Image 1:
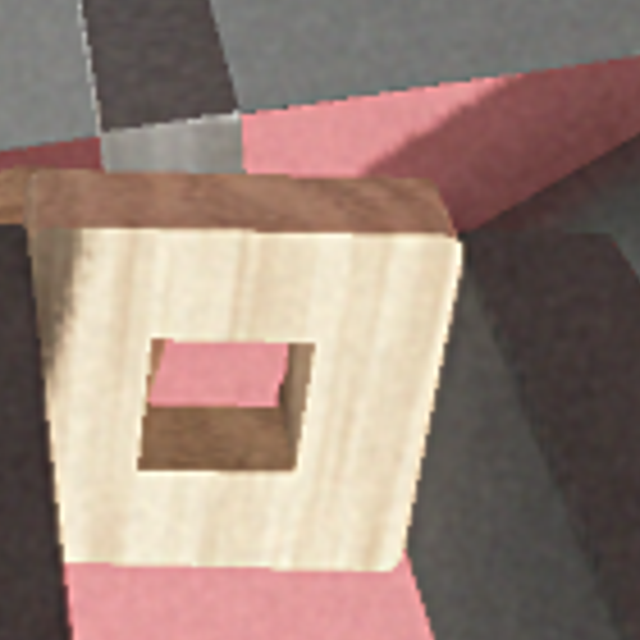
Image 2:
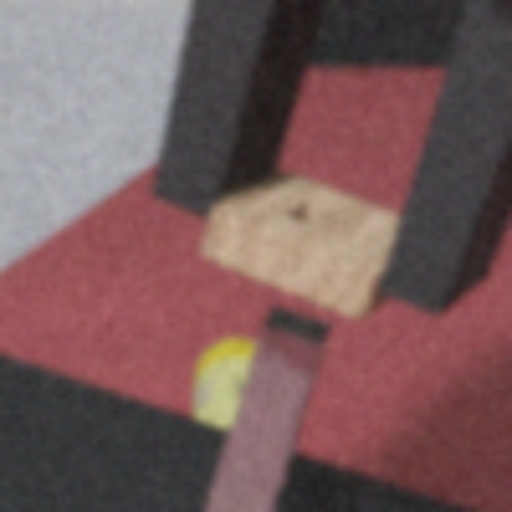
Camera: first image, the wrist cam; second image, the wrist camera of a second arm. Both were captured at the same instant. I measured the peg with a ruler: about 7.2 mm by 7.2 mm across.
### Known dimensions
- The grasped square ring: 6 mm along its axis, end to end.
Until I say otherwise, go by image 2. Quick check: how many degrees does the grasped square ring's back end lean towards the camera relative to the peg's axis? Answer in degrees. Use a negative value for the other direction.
0
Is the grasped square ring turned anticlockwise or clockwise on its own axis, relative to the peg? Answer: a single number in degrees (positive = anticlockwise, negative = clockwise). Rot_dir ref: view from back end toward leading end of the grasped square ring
-11
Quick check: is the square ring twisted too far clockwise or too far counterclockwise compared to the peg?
clockwise
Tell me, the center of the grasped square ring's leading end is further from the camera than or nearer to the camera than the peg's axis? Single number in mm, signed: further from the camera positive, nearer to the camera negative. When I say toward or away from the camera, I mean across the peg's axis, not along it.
-4.4
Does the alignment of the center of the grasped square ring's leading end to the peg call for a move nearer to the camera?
No
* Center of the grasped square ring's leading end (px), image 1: (211, 342)
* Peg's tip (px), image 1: (177, 181)
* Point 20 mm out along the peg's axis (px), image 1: (223, 396)
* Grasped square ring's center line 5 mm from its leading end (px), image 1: (222, 398)
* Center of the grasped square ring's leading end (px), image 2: (313, 267)
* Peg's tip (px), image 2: (297, 324)
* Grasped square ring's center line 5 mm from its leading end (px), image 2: (325, 226)
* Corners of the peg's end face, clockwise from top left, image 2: (274, 304), (333, 324), (321, 345), (260, 324)
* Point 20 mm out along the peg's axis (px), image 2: (344, 166)
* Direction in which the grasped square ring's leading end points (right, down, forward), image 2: [-0.30, 0.90, 0.33]
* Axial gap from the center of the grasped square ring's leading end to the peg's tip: 9.0 mm
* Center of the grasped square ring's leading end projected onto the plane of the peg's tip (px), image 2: (292, 338)
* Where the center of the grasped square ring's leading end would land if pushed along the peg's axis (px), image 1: (191, 250)
